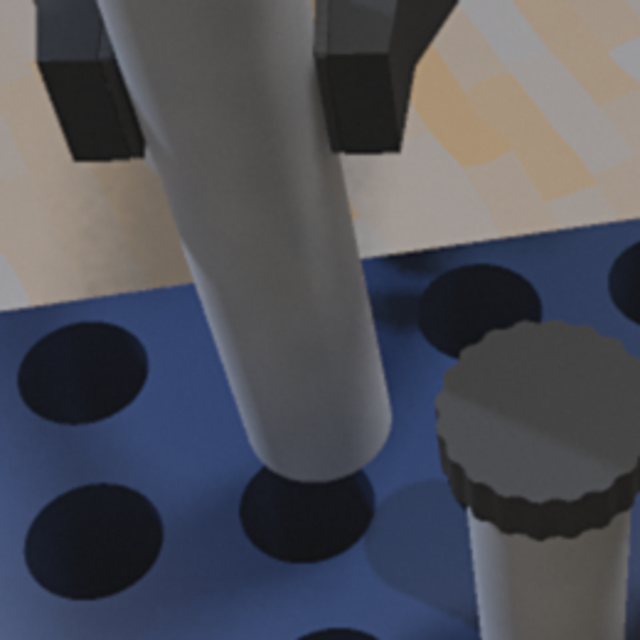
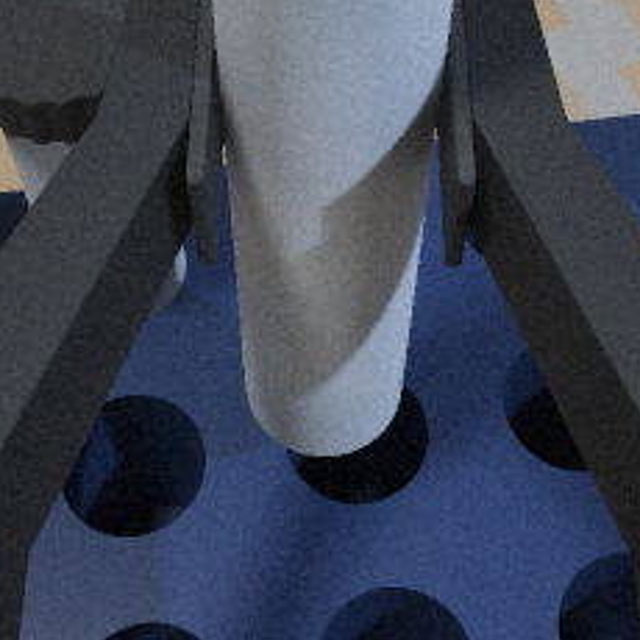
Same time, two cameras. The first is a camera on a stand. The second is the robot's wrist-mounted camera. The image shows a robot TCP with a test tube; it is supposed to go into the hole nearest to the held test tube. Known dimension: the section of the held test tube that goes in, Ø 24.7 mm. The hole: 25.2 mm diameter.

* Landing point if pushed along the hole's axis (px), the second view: [324, 440]
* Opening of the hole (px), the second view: [356, 432]
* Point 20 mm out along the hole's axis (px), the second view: [358, 385]
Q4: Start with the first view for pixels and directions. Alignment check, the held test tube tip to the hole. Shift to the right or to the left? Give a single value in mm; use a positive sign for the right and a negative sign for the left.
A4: -5.8
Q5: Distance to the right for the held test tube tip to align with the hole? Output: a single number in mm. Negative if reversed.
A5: -5.8
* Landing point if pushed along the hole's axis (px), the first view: [338, 497]
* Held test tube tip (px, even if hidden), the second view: [323, 384]
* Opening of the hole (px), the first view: [307, 505]
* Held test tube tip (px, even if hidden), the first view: [320, 424]
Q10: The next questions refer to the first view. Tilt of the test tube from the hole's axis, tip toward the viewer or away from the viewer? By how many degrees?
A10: 1 deg away
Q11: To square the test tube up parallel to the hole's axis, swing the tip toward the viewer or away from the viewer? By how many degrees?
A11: 1 deg toward
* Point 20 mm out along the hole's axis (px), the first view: [290, 444]
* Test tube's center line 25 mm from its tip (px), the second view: [325, 309]
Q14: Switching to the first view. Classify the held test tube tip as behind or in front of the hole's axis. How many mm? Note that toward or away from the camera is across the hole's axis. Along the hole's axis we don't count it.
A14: 0.1 mm behind
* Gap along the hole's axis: 23.7 mm
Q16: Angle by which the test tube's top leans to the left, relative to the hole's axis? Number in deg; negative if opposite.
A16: 1
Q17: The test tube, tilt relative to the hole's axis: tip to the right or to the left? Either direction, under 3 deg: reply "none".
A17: none
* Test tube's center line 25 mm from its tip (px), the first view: [296, 336]
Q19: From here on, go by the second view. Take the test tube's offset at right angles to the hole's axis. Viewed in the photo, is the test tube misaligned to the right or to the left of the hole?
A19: Left
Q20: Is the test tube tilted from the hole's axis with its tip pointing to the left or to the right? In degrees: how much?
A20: 1 deg left
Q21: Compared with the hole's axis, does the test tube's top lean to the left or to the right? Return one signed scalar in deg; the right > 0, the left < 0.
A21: 1
